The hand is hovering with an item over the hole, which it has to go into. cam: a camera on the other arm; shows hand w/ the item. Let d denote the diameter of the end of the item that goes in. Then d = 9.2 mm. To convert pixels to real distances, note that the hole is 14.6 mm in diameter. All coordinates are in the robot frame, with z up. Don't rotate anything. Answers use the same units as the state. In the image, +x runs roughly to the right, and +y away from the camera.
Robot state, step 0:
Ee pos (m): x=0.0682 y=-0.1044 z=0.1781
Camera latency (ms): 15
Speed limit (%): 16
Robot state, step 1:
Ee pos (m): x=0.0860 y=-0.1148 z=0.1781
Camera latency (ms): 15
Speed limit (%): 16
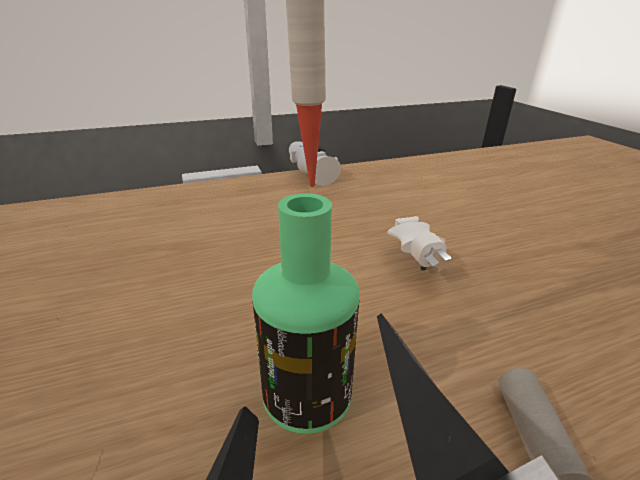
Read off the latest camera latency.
15 ms
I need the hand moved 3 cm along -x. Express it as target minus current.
x=-0.0300 y=0.0000 z=0.0000
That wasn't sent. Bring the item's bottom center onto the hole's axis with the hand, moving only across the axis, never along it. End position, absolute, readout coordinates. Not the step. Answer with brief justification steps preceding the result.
Now at x=0.0860 y=-0.1148 z=0.1781
Move by x=-0.0028 y=-0.0009 z=0.0000
x: 0.0860 - 0.0028 = 0.0832
y: -0.1148 - 0.0009 = -0.1157
z: 0.1781 + 0.0000 = 0.1781
So: x=0.0832 y=-0.1157 z=0.1781
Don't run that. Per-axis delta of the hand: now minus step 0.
x=0.0178 y=-0.0104 z=0.0000
